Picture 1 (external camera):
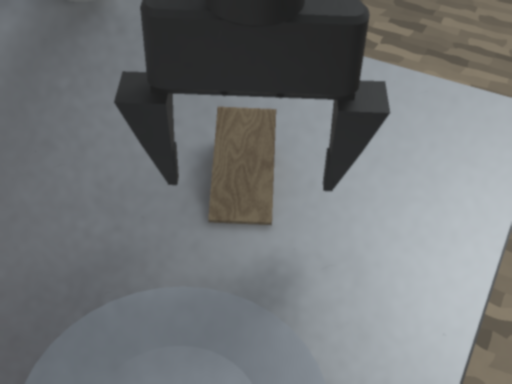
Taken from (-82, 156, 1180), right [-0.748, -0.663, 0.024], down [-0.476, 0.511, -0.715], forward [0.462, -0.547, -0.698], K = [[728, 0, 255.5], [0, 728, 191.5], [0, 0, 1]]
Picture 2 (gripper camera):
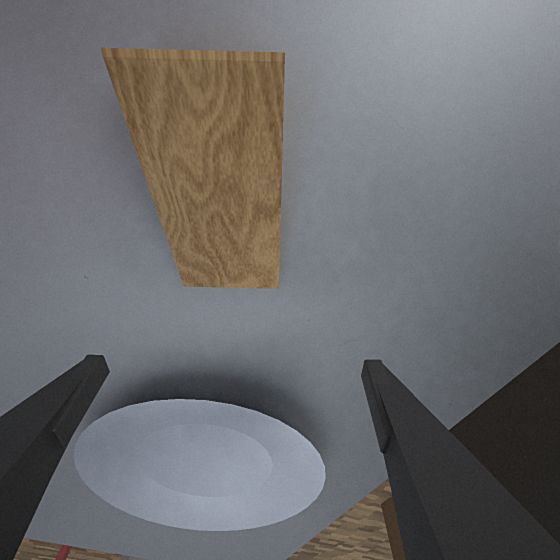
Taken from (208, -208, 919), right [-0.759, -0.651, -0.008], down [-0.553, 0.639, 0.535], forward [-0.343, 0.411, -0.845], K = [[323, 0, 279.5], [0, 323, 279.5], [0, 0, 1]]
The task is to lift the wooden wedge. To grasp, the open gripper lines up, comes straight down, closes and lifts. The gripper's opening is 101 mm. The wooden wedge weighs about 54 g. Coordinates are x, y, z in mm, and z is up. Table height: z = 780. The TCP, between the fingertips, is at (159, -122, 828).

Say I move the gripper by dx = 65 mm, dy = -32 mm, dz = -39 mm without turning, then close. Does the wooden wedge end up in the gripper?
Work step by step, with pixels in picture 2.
Open fingertips: (30, 166) and (290, 171)
Their height above the table: 10 mm
Way in: clear.
The fingers overlap it by 15 mm from their tips.
Width at the pads: 48 mm
Once gripped, the pads press on it head-on.
Weight: about 54 g
Center of mass: (218, 165), 2 mm horizontally from the middle of where it's gripped
The pads can hold that.
Answer: Yes

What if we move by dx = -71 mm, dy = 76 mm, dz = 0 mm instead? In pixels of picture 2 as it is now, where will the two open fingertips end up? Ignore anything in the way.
(168, 492) and (345, 495)

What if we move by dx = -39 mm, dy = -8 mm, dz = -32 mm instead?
(215, 344) and (412, 347)

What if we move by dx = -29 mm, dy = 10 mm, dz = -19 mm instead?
(171, 371) and (377, 375)

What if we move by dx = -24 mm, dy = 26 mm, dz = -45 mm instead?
(163, 347) and (339, 350)
